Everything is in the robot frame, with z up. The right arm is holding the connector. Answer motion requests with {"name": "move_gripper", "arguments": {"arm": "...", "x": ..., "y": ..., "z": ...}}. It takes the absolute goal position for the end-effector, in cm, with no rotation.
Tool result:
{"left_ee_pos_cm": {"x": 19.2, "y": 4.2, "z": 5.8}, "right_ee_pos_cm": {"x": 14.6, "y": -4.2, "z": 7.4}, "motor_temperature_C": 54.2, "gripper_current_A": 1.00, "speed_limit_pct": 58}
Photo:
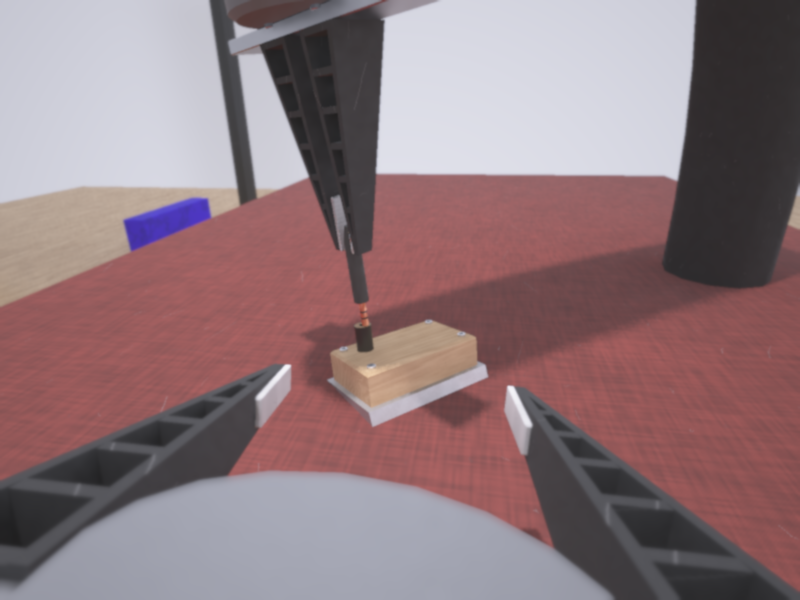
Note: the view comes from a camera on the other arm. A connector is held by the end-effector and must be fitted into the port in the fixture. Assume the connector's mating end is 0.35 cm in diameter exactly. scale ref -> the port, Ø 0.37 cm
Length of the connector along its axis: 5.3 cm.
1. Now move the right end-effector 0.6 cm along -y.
{"name": "move_gripper", "arguments": {"arm": "right", "x": 14.6, "y": -4.8, "z": 7.4}}
